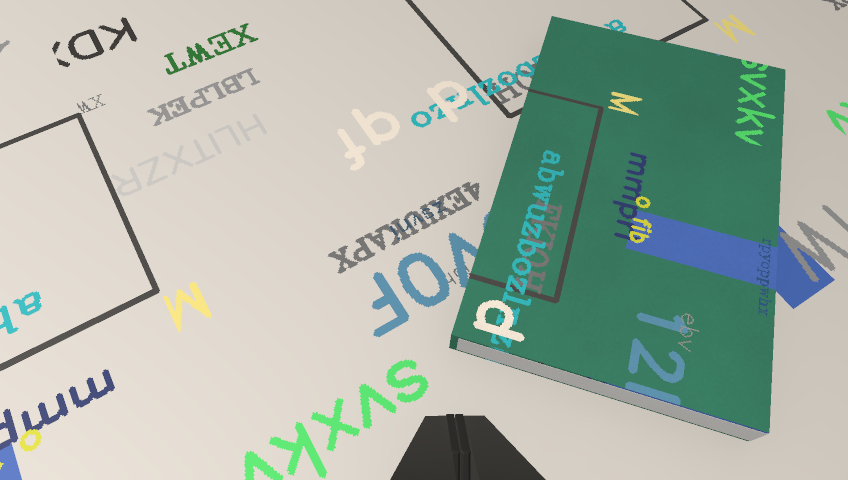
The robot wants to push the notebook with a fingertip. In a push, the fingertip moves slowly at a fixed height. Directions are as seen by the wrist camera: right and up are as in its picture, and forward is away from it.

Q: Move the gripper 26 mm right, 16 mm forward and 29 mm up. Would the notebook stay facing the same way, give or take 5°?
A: Yes

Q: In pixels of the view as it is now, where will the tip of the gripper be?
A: (545, 305)

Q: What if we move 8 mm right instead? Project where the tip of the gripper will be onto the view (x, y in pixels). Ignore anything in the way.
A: (485, 428)

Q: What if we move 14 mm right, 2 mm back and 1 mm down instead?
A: (511, 433)

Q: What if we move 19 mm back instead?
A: (458, 454)
